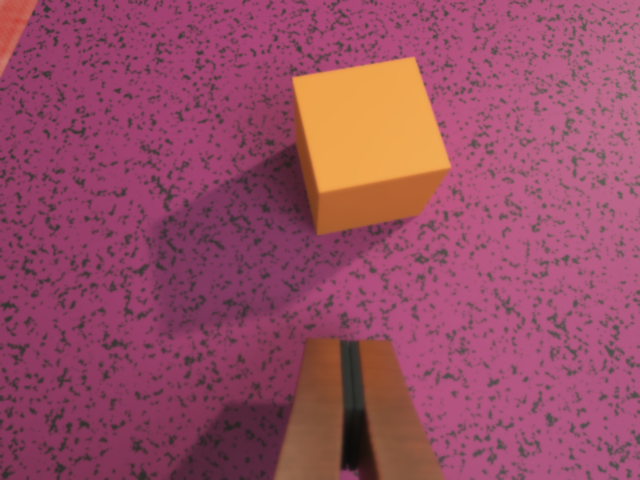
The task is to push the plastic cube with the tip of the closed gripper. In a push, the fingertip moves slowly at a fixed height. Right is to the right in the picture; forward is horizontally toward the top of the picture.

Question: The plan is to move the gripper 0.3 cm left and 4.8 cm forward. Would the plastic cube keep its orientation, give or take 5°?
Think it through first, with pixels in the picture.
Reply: The push goes from (346, 370) to (333, 189).
In the picture, it goes mostly up.
The center of mass is at (362, 152). Projected to the push's height, it's at (359, 164).
The push's line passes left of the center of mass.
Pushing up, left of the center of mass, turns it clockwise.
Answer: No
